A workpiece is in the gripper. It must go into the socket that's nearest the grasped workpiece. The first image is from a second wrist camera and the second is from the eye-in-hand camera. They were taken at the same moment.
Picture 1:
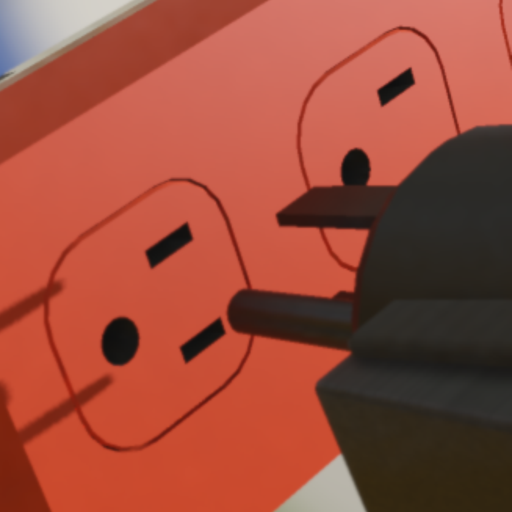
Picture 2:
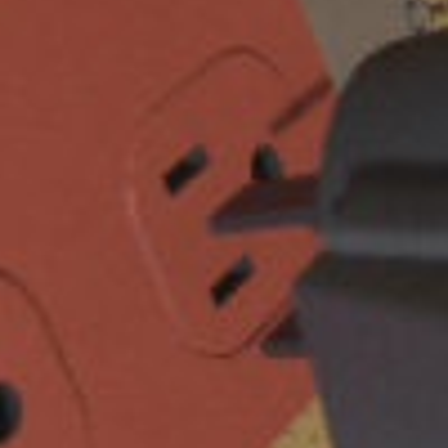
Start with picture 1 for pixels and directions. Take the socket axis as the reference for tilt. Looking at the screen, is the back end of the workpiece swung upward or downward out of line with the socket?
downward
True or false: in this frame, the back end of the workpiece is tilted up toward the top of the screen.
False
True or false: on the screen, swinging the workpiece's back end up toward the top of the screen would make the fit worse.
False
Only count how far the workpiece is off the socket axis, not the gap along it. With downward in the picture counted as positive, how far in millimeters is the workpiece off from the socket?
-4.7 mm
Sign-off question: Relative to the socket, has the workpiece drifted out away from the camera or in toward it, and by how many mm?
Out away from the camera, 4.9 mm
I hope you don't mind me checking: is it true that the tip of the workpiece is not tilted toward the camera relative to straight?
No
